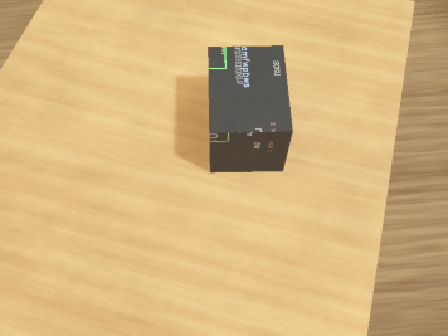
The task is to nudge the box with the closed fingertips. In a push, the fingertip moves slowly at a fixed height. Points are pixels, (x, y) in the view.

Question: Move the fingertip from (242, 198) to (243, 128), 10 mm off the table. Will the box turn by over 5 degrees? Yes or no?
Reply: No
